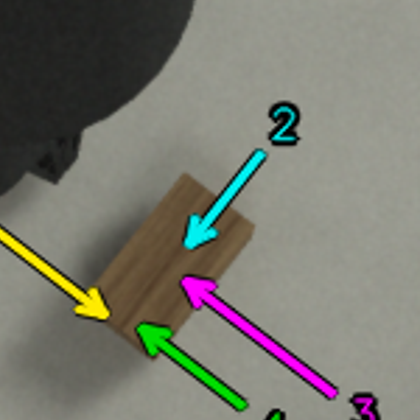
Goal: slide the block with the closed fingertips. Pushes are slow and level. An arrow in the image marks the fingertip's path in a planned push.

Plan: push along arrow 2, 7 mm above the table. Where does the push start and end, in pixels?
From (260, 154) to (190, 243)

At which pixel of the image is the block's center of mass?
(169, 268)

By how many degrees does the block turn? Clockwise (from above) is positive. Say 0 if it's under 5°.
0
